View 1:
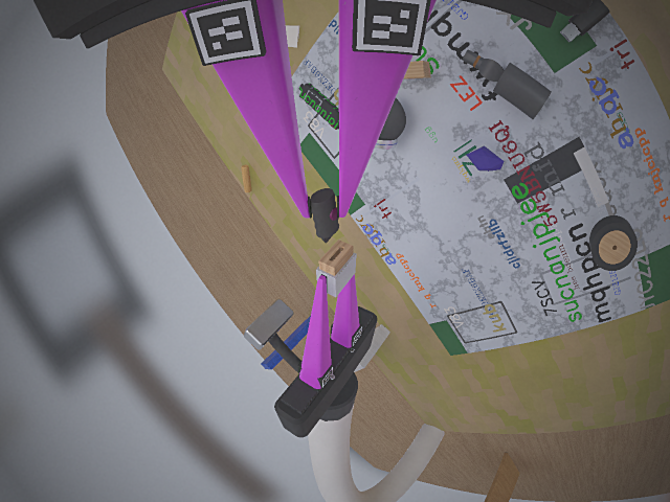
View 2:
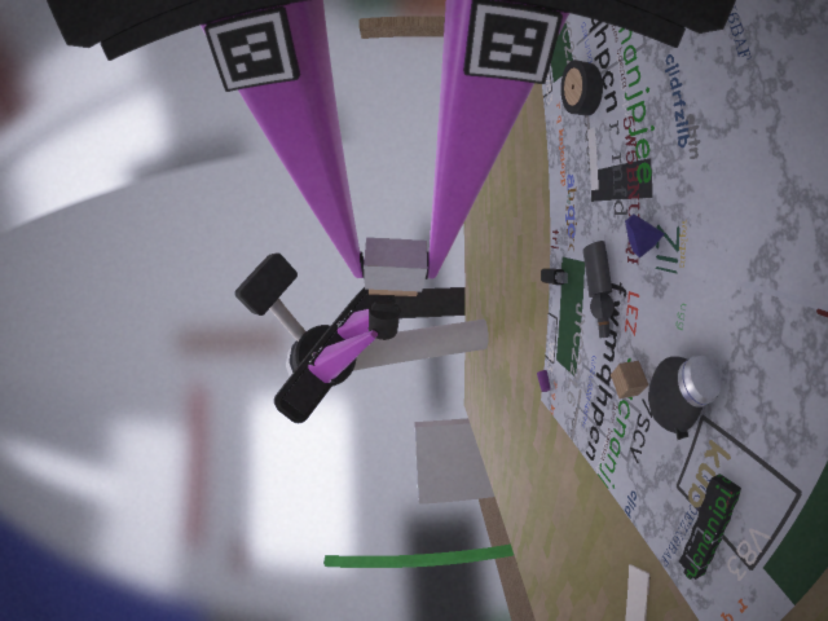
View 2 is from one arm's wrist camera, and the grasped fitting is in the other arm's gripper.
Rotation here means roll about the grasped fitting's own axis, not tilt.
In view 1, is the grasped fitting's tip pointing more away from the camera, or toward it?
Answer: away

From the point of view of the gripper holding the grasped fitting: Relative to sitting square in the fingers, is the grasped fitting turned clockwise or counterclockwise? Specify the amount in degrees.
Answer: clockwise, 28 degrees

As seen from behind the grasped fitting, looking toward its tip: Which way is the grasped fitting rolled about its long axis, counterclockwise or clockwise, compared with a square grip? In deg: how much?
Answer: clockwise, 28 degrees
